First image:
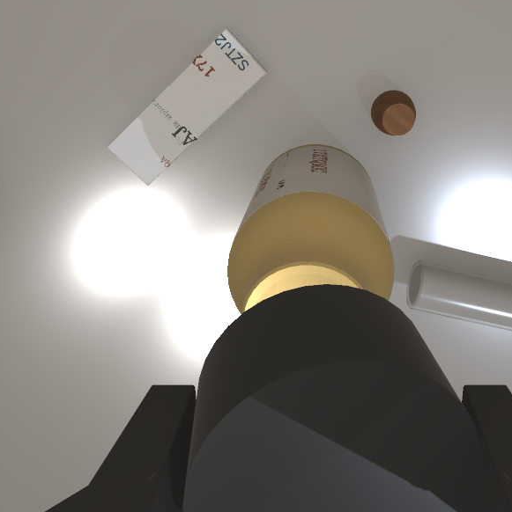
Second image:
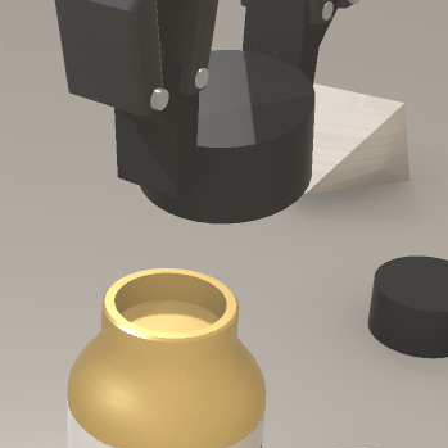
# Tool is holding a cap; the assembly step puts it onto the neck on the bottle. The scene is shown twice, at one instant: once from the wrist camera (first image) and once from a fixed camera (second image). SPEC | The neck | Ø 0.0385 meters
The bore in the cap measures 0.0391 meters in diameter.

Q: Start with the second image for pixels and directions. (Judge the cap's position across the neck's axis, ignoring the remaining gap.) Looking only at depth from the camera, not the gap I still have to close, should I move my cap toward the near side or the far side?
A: Toward the far side.
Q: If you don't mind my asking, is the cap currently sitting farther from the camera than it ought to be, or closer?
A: closer
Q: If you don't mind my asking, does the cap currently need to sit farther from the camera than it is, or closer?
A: farther
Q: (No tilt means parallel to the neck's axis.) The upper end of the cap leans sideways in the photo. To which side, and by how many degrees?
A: Left, 3.6°
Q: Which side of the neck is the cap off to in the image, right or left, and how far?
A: Right, 12.2 mm
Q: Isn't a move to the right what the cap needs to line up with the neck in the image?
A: No
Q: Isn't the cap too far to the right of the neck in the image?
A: Yes
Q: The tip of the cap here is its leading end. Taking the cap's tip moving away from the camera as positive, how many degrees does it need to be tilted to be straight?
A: -8.9°
